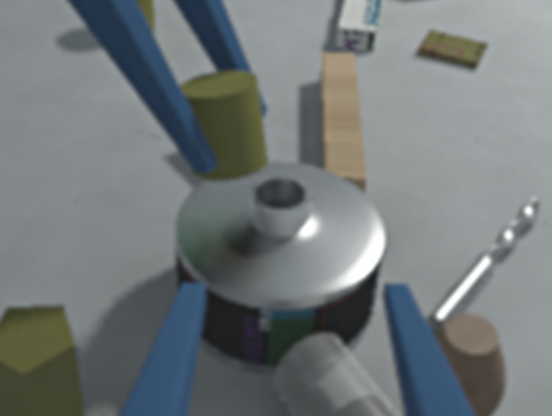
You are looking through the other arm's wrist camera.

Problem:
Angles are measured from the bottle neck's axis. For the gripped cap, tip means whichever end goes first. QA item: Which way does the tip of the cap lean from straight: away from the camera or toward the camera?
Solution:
The tip leans 13° toward the camera.
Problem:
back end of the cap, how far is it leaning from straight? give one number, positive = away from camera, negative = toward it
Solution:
+13°
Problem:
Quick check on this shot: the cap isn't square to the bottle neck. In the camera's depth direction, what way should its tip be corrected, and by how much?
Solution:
Away from the camera, 13°
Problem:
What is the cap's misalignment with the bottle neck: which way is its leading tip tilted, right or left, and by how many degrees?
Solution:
Right, 9 degrees
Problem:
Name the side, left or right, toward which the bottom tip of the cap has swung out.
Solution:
right
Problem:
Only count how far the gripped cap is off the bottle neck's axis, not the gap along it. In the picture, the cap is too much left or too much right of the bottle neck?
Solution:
Too much left
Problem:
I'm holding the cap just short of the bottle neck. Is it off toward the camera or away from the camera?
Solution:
It's off away from the camera.
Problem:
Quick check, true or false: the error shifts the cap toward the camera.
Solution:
False
